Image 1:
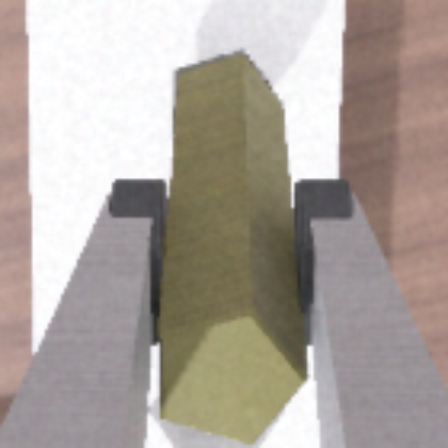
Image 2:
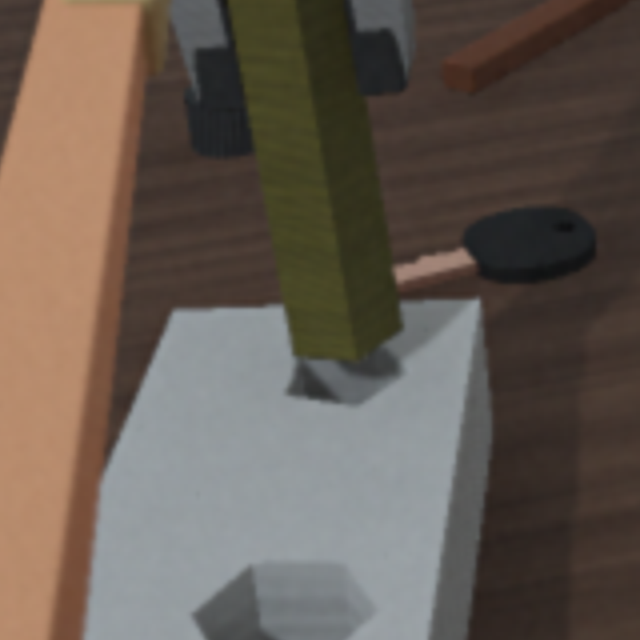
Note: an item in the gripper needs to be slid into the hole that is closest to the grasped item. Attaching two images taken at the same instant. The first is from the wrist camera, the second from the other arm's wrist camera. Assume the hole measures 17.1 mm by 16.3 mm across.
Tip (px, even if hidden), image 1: (225, 103)
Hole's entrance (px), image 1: (223, 104)
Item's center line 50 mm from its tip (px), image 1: (226, 307)
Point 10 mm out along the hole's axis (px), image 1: (226, 136)
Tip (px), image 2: (345, 337)
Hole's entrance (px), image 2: (345, 372)
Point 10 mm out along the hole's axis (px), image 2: (337, 308)
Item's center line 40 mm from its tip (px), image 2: (299, 71)
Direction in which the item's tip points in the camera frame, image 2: [0.14, 0.94, 0.31]
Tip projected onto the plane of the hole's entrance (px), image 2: (349, 364)
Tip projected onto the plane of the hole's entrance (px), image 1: (224, 90)
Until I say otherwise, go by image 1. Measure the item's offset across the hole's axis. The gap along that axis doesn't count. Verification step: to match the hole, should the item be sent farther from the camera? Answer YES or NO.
YES
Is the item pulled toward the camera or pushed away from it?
pulled
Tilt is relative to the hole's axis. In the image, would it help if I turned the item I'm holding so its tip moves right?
No
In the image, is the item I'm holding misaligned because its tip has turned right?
Yes
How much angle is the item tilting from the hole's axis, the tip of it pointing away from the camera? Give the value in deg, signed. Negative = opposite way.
1
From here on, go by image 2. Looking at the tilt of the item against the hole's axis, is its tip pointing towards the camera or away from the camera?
Towards
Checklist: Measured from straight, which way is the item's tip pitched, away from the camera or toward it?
The tip is pitched 2° toward the camera.
